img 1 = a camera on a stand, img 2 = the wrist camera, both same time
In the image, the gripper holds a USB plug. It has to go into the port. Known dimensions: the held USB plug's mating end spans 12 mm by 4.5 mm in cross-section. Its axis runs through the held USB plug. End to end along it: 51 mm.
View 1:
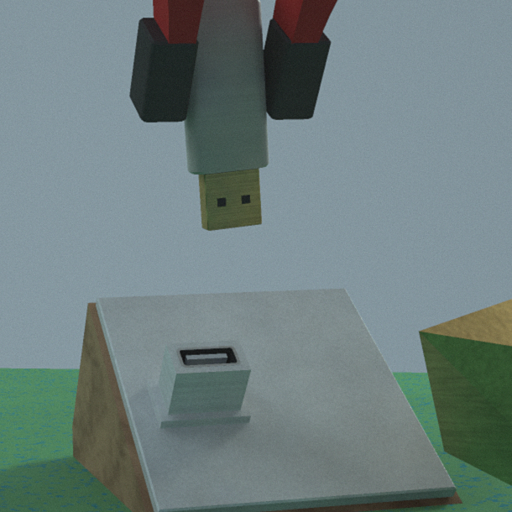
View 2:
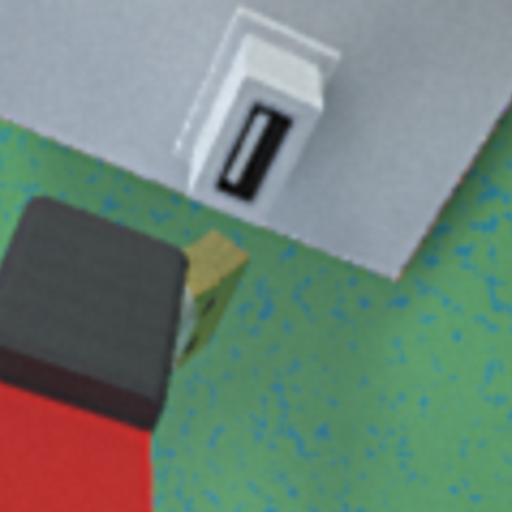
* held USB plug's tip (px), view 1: [231, 226]
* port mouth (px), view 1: [208, 356]
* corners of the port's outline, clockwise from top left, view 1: [178, 350], [231, 347], [238, 362], [184, 365]
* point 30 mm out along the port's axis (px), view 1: [232, 251]
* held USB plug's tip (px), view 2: [211, 288]
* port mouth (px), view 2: [253, 154]
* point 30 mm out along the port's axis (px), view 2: [250, 288]
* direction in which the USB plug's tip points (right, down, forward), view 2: [0.44, -0.48, 0.76]
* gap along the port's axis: 33.4 mm
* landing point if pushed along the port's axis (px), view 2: [222, 137]
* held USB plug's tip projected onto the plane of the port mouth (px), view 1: [205, 343]
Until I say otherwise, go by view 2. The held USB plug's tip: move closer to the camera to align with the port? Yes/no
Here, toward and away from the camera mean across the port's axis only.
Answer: no
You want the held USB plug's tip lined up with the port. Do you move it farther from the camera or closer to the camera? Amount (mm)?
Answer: farther, 2.0 mm
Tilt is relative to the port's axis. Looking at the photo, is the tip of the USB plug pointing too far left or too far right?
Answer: It's pointing too far right.
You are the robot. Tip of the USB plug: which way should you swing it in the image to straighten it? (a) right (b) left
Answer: b
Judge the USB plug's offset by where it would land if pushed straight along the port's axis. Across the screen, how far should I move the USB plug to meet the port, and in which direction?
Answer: 3.8 mm to the right
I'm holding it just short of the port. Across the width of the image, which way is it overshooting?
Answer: To the left.
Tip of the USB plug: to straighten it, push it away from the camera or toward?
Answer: Toward
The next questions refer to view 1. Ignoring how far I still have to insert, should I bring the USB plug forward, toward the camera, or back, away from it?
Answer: I should bring it forward.
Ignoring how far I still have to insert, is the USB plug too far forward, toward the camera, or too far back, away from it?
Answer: It's too far back.
